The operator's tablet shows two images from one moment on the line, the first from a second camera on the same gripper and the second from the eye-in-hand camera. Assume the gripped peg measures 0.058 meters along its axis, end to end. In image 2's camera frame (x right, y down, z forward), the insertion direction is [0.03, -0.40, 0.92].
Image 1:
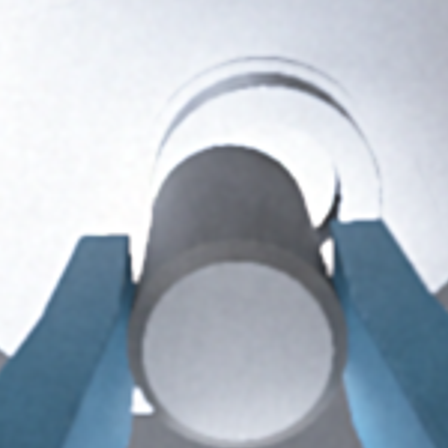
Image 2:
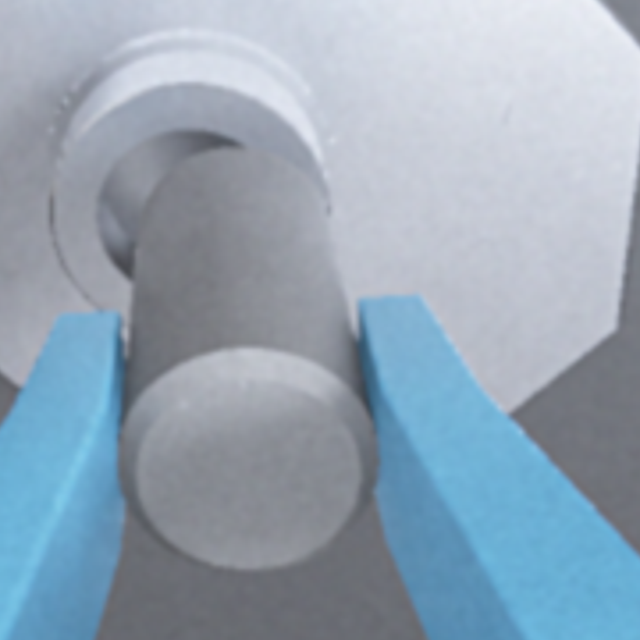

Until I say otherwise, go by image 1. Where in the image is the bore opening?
(264, 200)
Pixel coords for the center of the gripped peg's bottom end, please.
(229, 217)
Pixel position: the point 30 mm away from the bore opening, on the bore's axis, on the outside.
(274, 254)
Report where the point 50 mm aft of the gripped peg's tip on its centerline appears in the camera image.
(236, 328)
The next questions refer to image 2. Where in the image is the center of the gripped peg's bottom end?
(233, 231)
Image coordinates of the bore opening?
(189, 217)
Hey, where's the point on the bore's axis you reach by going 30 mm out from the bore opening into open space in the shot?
(187, 316)
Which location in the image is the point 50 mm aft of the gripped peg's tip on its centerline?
(245, 433)
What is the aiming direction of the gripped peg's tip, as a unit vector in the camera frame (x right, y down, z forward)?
[0.03, -0.40, 0.92]
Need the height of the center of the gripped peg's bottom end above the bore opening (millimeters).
7.2 mm
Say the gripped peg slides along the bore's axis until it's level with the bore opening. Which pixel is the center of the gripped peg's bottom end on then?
(232, 210)
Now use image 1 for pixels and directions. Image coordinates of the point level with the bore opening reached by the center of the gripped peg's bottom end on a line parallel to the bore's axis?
(228, 205)
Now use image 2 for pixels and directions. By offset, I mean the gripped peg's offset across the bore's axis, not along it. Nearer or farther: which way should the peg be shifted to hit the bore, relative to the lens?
Farther
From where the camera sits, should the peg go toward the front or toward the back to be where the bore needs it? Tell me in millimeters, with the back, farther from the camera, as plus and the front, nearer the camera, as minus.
+0.8 mm
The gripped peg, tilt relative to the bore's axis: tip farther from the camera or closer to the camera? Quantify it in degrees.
0 deg
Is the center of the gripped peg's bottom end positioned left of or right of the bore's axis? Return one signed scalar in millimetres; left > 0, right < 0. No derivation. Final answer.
-5.9
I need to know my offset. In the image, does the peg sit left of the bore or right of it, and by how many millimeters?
Right of it, 5.9 mm
